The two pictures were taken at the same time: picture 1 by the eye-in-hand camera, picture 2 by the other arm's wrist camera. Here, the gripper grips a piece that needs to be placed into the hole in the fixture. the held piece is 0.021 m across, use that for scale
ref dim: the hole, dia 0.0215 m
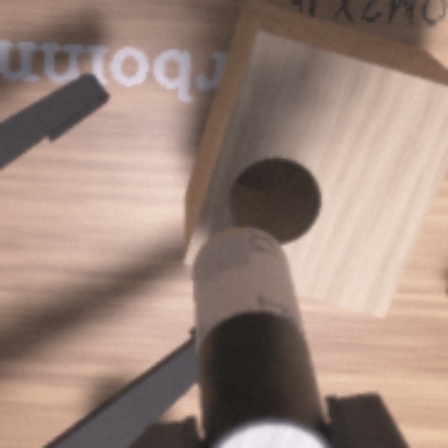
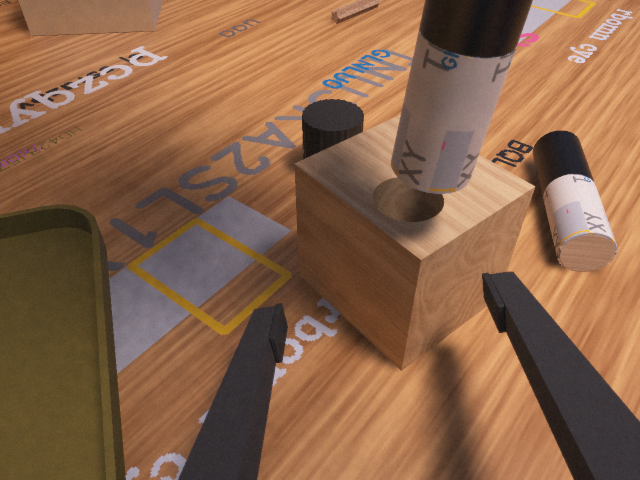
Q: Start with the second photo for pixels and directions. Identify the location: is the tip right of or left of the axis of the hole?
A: Right
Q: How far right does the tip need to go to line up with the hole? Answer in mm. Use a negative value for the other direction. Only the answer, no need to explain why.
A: -4.9
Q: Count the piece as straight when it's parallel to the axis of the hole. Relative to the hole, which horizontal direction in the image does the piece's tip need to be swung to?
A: Right
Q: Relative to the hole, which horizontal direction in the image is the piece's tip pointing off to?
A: Left
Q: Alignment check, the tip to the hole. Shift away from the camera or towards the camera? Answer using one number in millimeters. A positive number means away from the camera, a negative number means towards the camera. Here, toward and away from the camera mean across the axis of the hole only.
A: 11.4
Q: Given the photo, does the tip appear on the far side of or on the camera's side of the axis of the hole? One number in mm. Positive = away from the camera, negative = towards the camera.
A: -11.4
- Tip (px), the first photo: (240, 270)
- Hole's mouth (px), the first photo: (275, 202)
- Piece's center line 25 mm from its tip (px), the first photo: (248, 328)
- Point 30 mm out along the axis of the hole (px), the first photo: (286, 249)
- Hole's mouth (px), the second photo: (408, 198)
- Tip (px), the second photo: (430, 168)
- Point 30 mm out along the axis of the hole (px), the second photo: (420, 110)
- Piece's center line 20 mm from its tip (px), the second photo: (449, 101)
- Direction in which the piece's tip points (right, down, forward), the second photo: [-0.08, 0.70, 0.70]
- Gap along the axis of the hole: 19.9 mm
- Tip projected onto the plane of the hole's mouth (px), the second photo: (421, 225)
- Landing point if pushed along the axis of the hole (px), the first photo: (236, 238)
